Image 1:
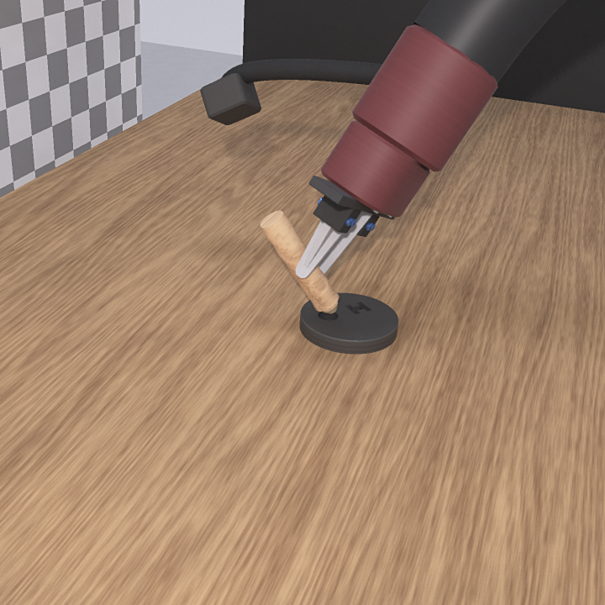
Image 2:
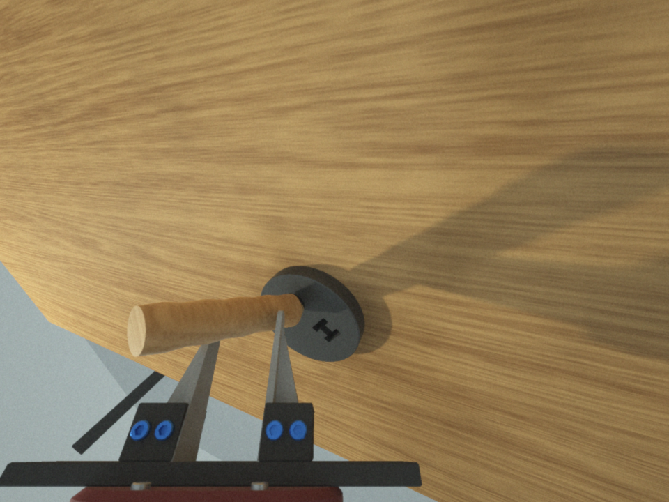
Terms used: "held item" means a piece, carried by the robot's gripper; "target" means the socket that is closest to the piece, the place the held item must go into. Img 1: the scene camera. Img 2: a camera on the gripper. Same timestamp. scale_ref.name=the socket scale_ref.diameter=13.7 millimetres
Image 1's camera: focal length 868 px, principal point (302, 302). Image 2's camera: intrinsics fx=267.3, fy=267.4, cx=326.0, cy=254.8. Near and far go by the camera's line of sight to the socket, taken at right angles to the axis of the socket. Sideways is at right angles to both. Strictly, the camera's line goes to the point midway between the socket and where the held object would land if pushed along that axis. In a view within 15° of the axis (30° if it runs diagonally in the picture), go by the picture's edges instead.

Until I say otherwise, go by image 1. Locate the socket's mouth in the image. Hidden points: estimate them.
(328, 315)
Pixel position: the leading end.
(332, 310)
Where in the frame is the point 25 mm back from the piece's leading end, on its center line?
(314, 283)
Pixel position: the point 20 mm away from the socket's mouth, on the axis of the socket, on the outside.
(330, 289)
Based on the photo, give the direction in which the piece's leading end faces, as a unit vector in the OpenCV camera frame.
[0.50, 0.72, 0.48]
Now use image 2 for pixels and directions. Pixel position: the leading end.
(299, 308)
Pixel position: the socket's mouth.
(294, 302)
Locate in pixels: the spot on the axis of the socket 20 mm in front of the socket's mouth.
(275, 326)
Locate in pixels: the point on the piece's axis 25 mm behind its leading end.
(265, 313)
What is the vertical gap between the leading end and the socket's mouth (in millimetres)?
1.9 mm
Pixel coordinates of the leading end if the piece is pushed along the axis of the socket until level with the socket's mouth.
(301, 306)
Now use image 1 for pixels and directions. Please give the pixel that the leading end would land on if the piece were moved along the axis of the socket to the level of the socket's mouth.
(332, 313)
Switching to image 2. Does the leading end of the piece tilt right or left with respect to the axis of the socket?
Right
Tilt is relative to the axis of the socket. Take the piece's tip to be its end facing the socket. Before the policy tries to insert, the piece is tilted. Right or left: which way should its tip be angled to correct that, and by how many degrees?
Left, 29.6 degrees
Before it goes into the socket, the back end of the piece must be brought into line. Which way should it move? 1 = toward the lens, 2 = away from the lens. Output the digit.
2
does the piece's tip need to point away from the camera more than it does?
no
